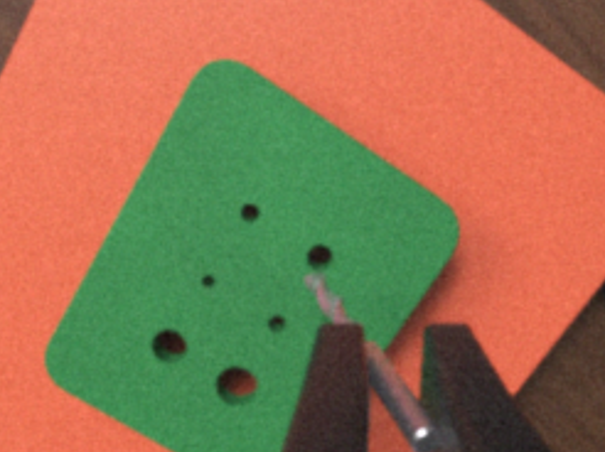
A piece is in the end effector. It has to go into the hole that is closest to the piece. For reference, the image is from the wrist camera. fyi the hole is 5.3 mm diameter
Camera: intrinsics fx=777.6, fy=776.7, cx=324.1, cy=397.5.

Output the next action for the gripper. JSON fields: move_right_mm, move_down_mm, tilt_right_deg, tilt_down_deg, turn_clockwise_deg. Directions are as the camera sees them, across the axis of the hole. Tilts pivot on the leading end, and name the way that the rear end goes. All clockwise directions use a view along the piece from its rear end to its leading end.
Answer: {"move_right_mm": 0.8, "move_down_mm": -1.5, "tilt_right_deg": -15, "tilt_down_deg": -9, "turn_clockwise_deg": 0}
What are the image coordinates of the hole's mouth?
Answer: [319, 258]
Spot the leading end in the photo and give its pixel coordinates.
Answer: [315, 277]
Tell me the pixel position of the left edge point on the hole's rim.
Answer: [306, 258]
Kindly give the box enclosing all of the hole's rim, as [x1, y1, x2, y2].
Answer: [306, 244, 332, 271]
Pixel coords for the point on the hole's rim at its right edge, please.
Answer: [333, 258]
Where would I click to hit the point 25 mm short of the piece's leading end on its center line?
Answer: [353, 334]
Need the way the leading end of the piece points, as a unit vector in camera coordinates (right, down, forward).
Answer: [-0.26, -0.49, 0.83]
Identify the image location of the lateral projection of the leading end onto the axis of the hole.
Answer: [319, 269]
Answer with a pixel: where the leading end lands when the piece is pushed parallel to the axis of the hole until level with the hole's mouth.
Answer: [315, 265]
